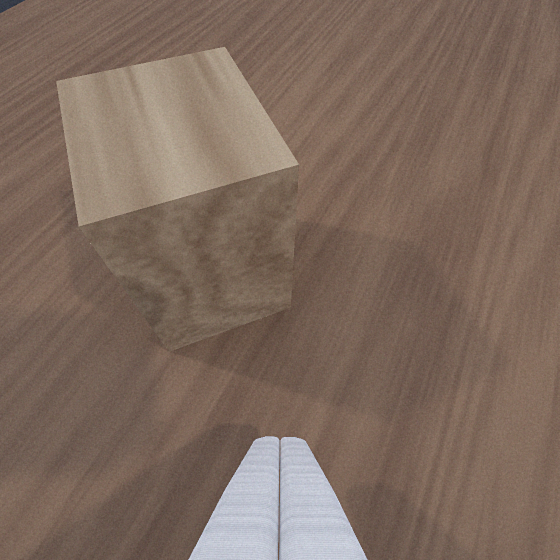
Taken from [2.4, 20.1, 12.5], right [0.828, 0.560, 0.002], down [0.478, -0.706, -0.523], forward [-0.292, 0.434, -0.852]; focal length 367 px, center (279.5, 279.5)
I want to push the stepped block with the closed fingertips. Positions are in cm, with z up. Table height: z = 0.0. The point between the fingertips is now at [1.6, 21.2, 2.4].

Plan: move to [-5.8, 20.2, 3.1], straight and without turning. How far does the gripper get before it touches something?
All the way

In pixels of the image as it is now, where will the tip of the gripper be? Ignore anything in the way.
[43, 313]

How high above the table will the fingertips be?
3.1 cm
